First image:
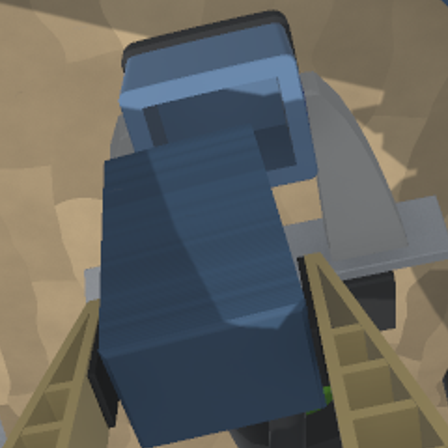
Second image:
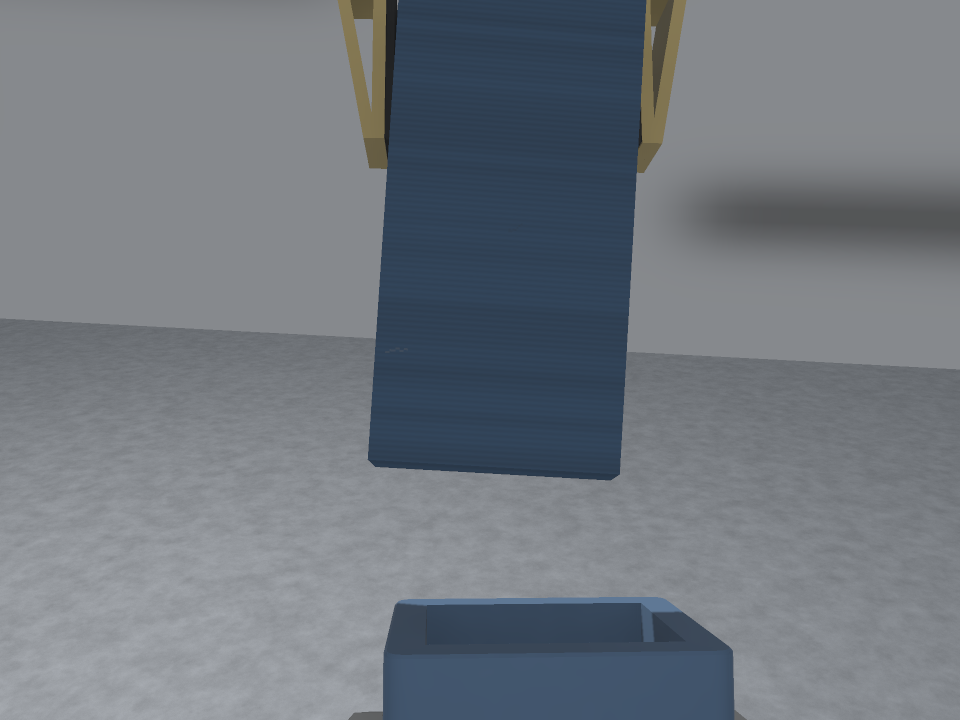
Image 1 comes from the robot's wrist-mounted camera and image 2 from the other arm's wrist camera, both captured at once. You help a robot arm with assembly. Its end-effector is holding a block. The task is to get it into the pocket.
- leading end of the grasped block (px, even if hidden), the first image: x=190, y=184
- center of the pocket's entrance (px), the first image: x=221, y=136
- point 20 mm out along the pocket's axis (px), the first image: x=224, y=173
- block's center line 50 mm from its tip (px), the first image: x=210, y=330
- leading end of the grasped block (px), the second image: x=488, y=466
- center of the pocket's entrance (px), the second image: x=544, y=621
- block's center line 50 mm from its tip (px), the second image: x=510, y=112
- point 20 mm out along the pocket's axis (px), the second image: x=543, y=475
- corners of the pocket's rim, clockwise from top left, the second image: x=426, y=604, x=640, y=602, x=686, y=641, x=424, y=644
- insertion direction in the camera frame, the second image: [0.00, 1.00, -0.08]
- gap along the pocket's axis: 21.3 mm
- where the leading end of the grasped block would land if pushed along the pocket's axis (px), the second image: x=488, y=622
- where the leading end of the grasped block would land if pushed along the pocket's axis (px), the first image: x=189, y=144
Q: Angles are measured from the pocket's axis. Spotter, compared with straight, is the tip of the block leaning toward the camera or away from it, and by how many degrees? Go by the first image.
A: Toward the camera, 2°
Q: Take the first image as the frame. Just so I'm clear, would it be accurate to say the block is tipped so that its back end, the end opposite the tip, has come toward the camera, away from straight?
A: No
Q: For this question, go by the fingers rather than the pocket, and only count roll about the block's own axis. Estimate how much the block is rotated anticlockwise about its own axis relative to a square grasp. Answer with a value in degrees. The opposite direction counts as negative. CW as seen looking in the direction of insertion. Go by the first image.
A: 0
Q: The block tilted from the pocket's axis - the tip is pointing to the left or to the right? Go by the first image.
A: left
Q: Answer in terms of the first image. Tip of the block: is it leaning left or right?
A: Left.
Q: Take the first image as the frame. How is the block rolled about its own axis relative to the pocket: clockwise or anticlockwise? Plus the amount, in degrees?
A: 0°
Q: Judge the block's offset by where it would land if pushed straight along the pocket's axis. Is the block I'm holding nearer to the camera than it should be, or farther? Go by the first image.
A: It's farther than it should be.
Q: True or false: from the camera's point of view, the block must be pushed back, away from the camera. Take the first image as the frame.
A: False
